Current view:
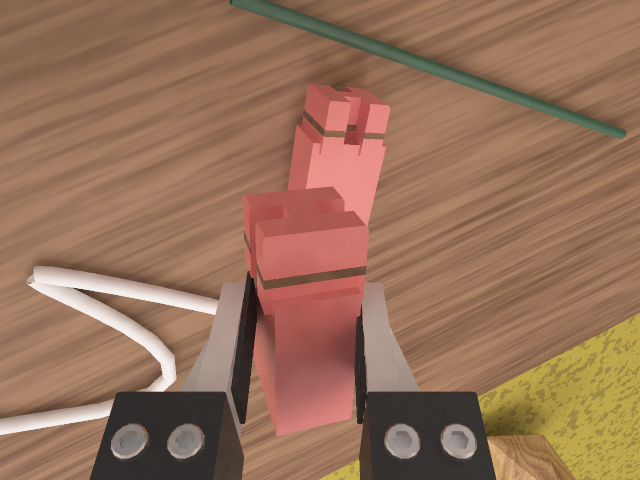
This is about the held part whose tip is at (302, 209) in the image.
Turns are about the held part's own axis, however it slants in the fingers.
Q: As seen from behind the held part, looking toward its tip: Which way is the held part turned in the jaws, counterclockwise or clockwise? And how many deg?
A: Clockwise, 18°
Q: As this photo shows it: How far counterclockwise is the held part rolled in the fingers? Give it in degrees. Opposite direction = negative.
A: 18
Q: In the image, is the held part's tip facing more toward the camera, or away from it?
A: Toward
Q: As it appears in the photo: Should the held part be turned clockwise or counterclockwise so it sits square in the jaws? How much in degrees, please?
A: Clockwise, 18°
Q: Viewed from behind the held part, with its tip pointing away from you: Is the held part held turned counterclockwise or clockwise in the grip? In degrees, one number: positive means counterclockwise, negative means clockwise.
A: -18
